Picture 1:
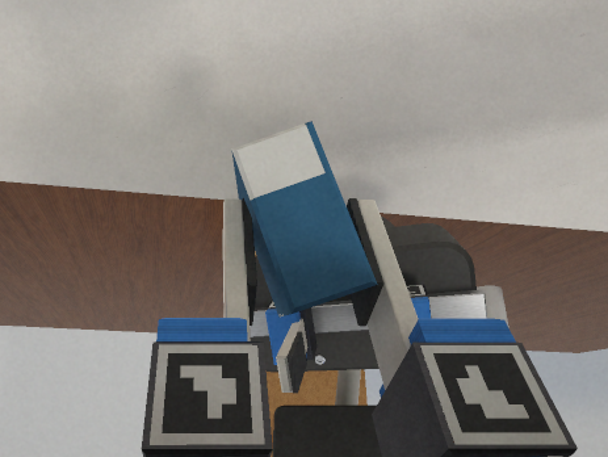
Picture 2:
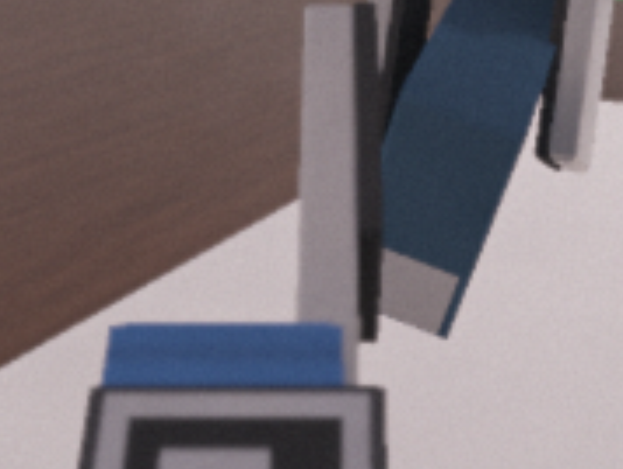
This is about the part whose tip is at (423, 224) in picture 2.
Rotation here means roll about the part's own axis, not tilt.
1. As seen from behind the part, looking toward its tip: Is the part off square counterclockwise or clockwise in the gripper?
Counterclockwise
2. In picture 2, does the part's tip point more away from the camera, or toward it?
Toward
